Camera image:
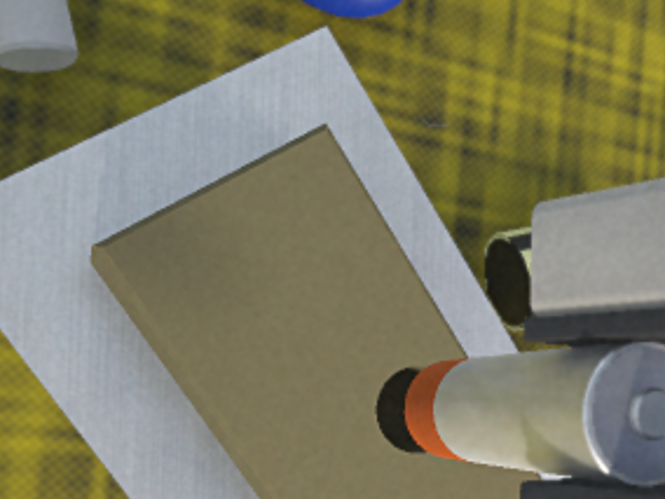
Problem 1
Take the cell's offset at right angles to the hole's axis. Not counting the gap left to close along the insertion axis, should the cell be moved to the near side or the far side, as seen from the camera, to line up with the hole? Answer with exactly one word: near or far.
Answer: far
